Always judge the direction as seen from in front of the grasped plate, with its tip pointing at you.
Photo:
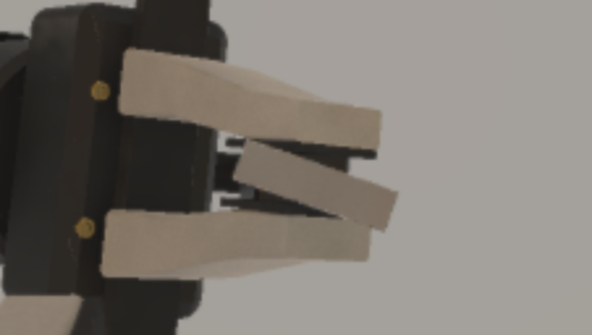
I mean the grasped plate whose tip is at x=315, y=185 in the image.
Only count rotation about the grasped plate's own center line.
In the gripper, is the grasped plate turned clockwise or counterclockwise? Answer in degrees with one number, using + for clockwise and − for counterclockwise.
14.1

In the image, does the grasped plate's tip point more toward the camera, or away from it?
Toward
